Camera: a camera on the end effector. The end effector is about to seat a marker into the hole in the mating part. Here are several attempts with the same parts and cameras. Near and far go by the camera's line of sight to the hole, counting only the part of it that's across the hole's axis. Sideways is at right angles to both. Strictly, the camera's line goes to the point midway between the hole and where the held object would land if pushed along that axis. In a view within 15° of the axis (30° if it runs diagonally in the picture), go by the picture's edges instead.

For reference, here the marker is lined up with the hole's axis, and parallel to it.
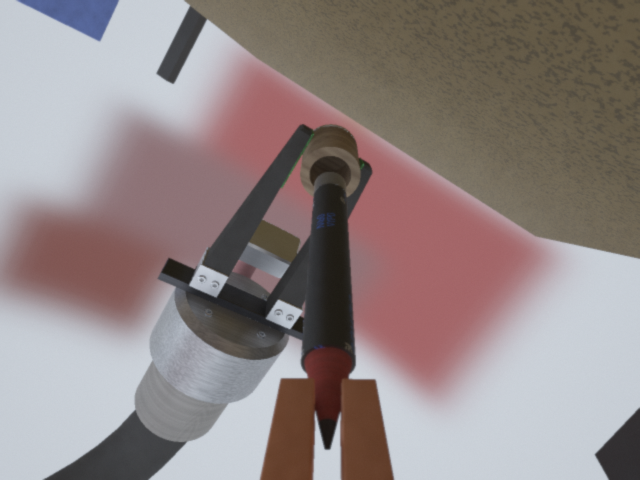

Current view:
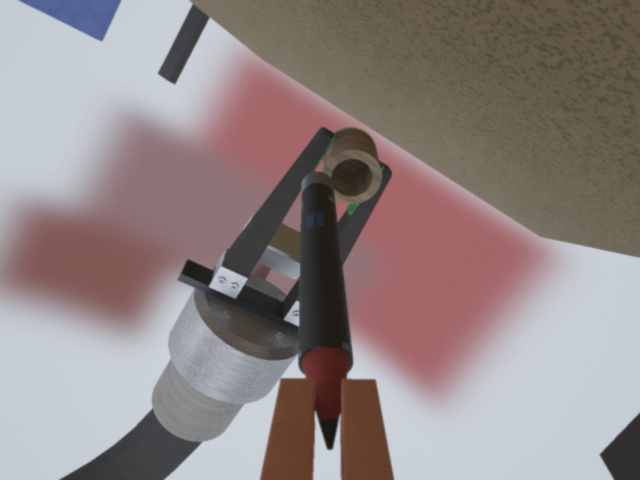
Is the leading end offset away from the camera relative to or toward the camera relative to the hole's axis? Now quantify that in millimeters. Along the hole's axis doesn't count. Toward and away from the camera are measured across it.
toward, 2.8 mm
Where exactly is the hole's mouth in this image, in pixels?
[351, 178]
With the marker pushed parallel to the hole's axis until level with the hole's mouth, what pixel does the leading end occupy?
[318, 173]

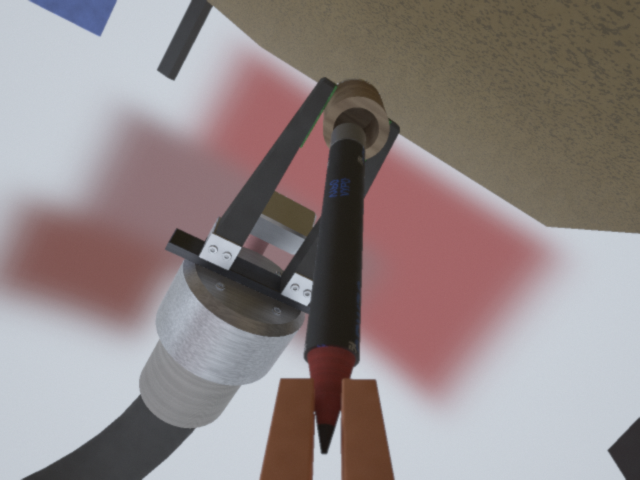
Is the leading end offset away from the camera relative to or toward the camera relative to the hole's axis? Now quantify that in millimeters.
toward, 0.7 mm
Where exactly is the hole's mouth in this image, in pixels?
[356, 130]
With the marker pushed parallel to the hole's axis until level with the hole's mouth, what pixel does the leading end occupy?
[347, 129]

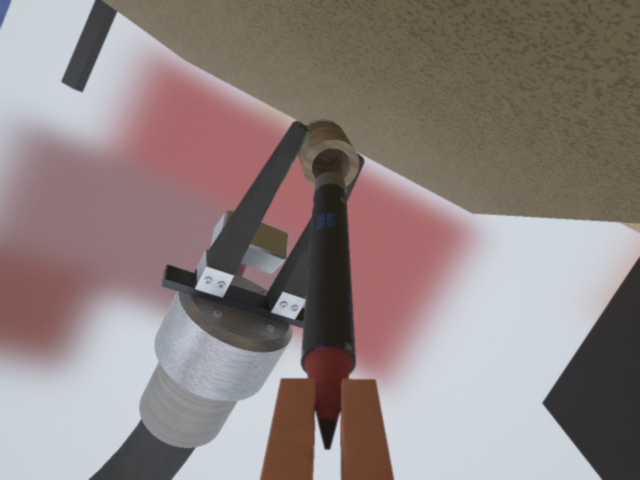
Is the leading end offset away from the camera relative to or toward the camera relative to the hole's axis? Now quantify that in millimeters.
toward, 4.2 mm
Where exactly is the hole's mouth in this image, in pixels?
[331, 166]
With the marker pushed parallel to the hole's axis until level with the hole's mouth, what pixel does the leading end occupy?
[321, 163]

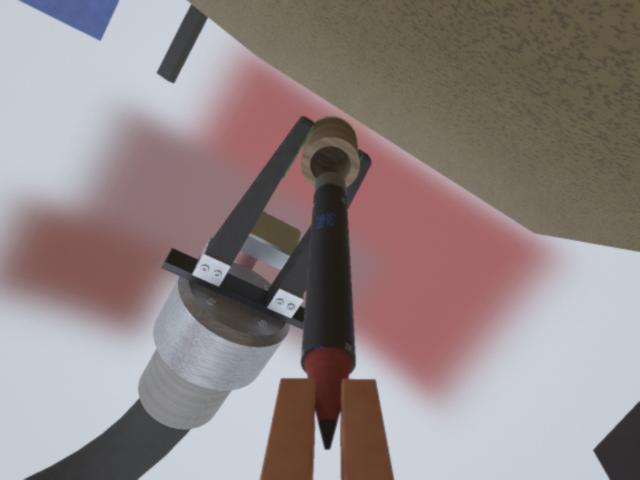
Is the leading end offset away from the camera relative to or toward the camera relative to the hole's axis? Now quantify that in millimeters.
away, 1.8 mm
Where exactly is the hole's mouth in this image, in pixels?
[330, 165]
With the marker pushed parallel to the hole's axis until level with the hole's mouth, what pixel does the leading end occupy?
[330, 168]

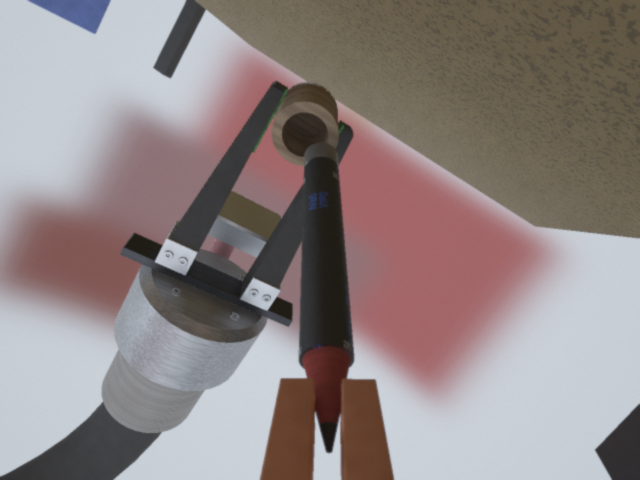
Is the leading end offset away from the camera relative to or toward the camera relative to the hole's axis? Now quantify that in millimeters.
away, 7.7 mm
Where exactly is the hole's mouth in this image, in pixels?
[305, 135]
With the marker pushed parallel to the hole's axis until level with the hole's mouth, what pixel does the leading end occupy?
[321, 153]
